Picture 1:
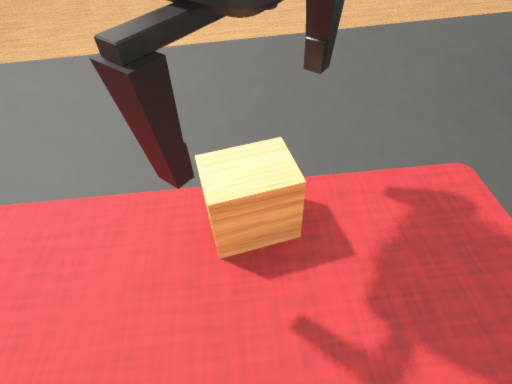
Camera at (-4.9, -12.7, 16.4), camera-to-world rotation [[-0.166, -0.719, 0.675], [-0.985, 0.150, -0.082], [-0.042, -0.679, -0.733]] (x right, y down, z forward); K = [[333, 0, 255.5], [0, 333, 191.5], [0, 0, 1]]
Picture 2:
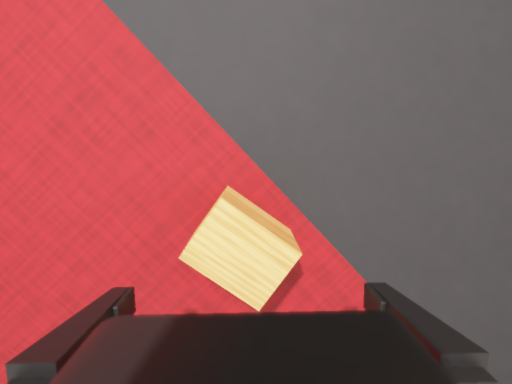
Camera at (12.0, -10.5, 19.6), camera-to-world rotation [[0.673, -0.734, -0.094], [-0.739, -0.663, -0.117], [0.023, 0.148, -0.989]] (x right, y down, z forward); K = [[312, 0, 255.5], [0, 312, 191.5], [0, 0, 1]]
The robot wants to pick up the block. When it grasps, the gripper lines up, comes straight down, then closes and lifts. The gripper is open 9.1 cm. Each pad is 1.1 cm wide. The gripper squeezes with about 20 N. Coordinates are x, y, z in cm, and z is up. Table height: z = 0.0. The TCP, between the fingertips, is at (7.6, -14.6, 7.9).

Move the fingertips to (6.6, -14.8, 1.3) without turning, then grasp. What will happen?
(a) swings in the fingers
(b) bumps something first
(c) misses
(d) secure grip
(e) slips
e

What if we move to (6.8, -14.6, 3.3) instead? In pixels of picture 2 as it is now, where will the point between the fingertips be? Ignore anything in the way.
(240, 266)

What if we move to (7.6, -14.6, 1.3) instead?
(250, 245)
